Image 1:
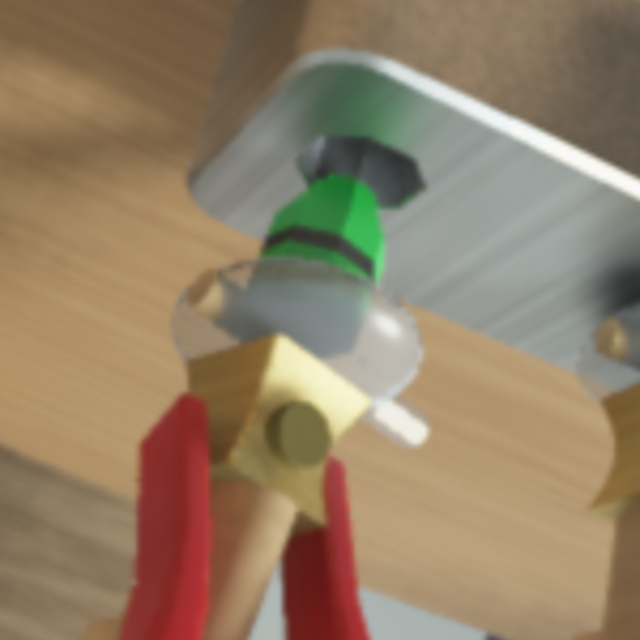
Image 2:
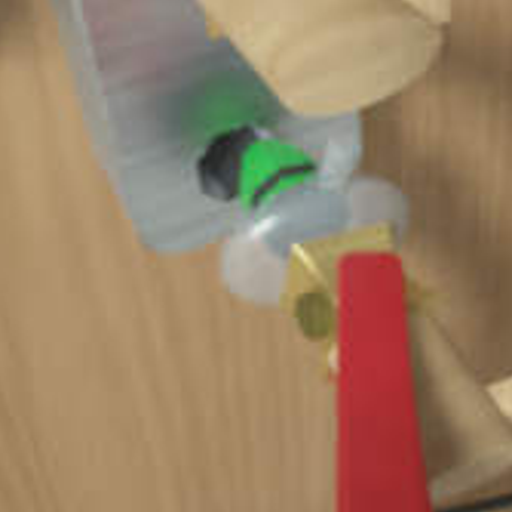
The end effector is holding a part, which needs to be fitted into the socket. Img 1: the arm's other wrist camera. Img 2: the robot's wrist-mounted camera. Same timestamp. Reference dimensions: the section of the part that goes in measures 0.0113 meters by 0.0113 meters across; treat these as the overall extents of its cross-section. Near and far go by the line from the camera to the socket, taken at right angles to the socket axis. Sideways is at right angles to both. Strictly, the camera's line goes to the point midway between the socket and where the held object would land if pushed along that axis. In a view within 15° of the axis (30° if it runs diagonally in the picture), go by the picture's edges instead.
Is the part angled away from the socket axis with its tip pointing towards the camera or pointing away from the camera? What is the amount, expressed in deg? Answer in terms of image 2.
Towards, 7°

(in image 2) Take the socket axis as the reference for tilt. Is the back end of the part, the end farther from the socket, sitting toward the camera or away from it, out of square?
Away from it
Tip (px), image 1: (346, 193)
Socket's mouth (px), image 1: (360, 174)
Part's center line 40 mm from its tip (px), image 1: (216, 540)
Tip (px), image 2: (261, 155)
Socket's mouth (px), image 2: (238, 163)
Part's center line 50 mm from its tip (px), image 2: (438, 421)
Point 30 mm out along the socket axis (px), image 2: (331, 294)
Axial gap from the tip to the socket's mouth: 0.5 mm
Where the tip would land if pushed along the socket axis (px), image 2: (259, 153)
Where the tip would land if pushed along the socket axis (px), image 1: (346, 189)

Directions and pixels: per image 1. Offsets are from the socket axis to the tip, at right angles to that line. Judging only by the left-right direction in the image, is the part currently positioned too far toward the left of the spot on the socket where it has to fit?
Yes

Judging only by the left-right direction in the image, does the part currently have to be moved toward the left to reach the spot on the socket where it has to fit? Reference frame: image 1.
No
